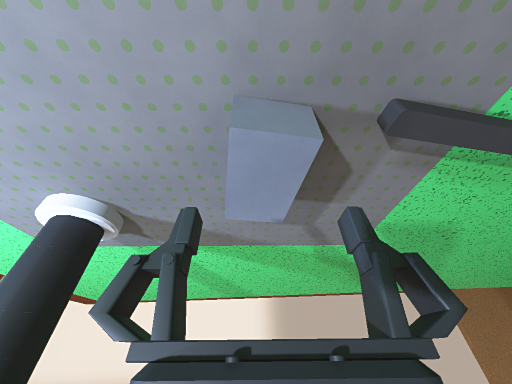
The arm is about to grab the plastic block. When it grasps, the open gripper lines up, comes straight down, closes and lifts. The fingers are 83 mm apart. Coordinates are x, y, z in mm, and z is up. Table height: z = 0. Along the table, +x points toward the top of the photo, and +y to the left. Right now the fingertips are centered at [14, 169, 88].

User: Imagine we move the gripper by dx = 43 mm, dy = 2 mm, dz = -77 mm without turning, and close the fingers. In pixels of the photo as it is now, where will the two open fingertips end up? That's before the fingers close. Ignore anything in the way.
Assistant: [202, 82] and [327, 82]

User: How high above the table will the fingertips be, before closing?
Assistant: 11 mm

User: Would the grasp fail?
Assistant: Yes

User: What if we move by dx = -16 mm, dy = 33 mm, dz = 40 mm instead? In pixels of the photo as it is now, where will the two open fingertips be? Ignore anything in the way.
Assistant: [129, 297] and [289, 296]

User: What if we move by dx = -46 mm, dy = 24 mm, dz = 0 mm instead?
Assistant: [182, 247] and [290, 247]
